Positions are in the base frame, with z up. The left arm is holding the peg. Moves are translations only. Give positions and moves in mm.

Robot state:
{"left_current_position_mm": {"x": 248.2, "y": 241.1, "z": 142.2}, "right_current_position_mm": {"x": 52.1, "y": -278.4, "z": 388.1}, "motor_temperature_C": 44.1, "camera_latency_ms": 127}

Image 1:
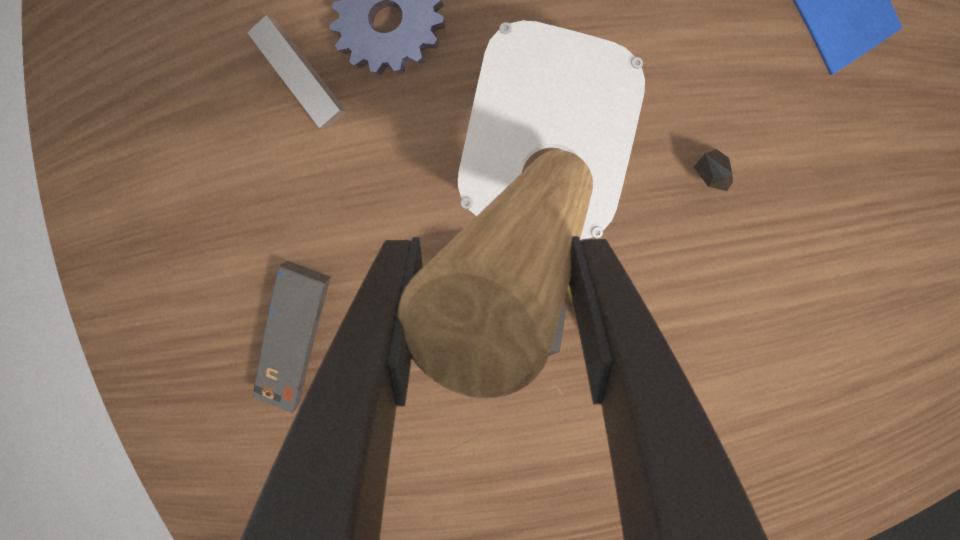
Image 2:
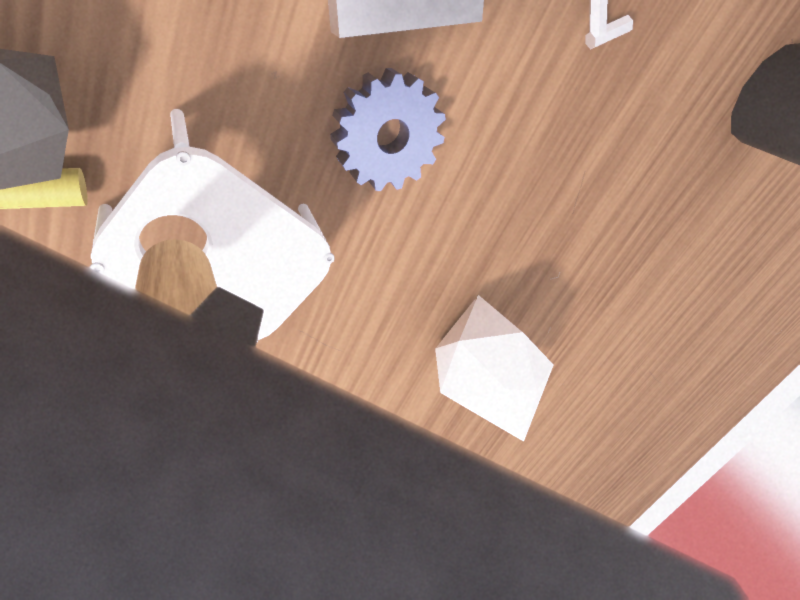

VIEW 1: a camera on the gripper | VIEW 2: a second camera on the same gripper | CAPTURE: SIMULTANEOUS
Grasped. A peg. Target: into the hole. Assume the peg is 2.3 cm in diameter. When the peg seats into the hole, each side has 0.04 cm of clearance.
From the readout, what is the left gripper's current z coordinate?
142.2 mm
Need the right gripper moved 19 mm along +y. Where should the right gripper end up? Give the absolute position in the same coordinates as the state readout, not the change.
{"x": 52.1, "y": -259.4, "z": 388.1}
